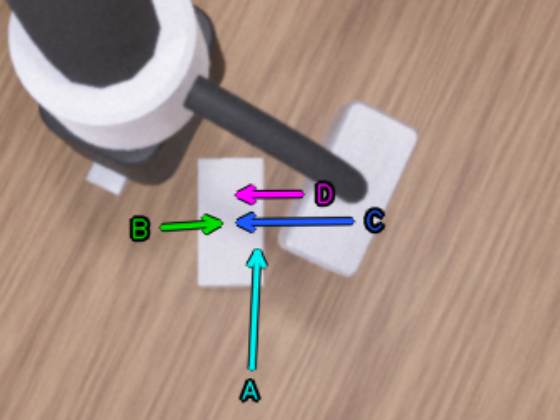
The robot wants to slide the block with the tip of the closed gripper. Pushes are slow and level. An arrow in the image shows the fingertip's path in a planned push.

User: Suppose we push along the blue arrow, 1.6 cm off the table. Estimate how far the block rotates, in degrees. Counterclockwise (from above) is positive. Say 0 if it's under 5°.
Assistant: 0

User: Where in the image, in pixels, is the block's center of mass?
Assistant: (231, 223)

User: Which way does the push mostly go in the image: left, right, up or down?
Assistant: left

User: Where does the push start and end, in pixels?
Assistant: From (351, 221) to (239, 222)
